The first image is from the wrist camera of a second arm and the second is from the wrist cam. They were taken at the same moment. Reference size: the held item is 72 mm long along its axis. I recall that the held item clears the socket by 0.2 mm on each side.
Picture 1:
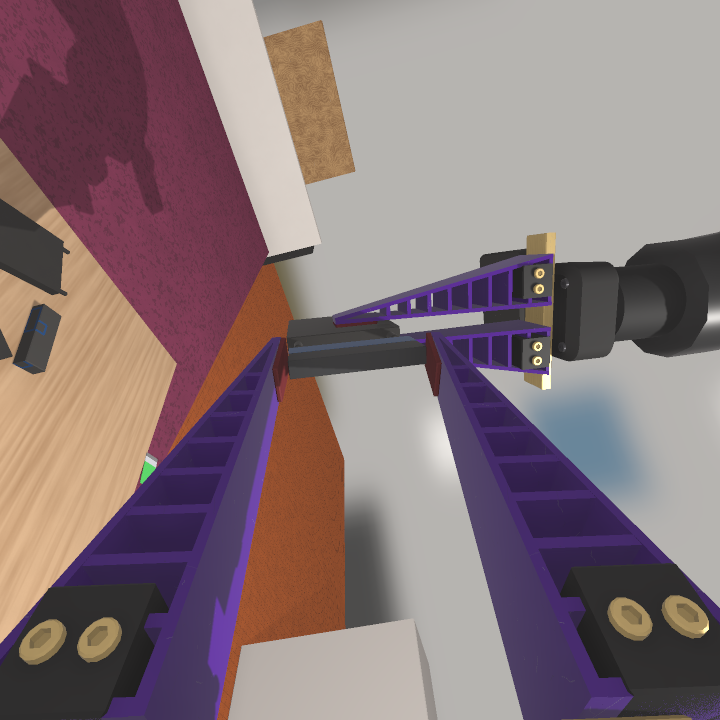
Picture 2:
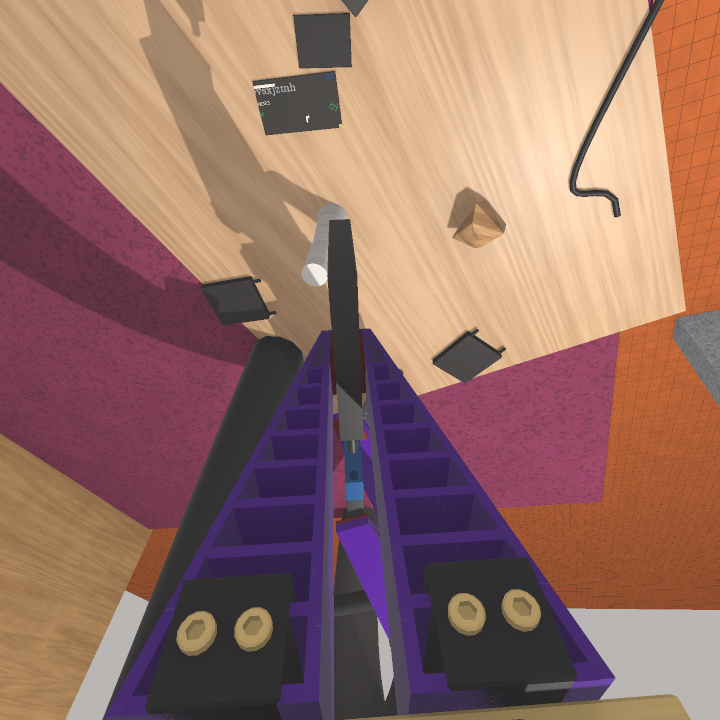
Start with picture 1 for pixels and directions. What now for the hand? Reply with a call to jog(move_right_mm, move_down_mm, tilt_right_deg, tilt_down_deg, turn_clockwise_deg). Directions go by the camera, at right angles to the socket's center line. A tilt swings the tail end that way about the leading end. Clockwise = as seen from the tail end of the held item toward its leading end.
jog(-0.1, -0.1, 0, 0, 0)
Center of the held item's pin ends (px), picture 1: (347, 344)
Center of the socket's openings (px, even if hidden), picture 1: (351, 349)
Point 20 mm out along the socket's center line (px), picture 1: (345, 341)
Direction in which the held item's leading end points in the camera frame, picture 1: [0.15, 0.23, -0.96]
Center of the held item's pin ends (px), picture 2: (350, 411)
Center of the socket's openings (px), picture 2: (351, 435)
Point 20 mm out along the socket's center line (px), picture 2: (349, 399)
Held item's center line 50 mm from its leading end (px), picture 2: (344, 304)
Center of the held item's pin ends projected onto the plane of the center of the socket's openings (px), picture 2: (351, 435)
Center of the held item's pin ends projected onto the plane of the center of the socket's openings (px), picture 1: (351, 350)
